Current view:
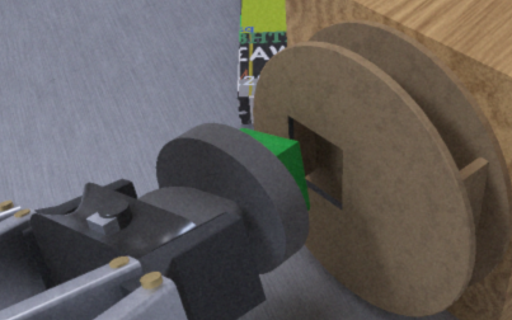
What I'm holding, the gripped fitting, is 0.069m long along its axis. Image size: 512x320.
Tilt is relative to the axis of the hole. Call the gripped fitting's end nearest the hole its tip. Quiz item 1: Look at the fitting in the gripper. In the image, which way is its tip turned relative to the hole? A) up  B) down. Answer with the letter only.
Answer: A
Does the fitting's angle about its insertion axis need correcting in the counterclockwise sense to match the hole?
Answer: No.
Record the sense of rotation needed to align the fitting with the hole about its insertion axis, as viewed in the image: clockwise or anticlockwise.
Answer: clockwise
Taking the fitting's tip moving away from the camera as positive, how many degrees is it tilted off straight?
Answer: 8°
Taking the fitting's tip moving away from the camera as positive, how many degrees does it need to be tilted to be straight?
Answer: -8°
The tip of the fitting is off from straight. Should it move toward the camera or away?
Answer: toward
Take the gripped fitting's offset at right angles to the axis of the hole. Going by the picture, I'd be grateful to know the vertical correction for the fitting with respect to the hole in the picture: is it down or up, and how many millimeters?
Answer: Down, 4.9 mm
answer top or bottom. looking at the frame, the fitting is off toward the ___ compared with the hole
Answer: top
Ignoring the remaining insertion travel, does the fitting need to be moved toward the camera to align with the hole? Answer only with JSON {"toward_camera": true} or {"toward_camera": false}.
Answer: {"toward_camera": true}
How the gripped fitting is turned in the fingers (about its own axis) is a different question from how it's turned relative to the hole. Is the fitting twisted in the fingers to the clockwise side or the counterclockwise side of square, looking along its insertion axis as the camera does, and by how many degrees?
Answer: the clockwise side, 9 degrees
